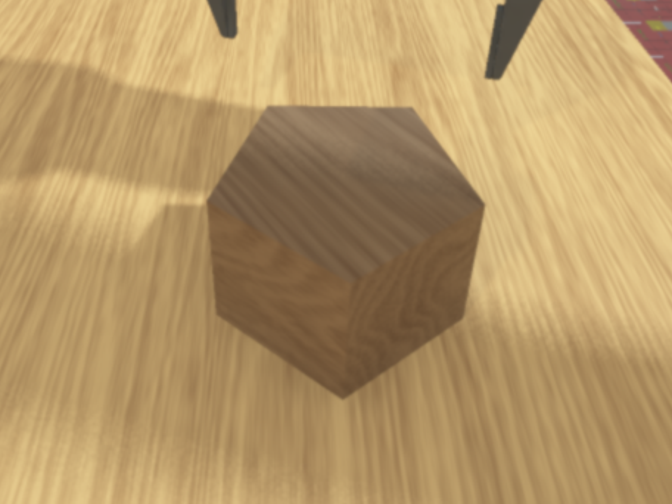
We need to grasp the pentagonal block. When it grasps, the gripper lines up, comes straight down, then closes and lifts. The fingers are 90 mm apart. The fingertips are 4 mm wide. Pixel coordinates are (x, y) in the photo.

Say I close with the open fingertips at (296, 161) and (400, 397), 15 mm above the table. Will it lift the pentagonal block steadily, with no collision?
Yes.
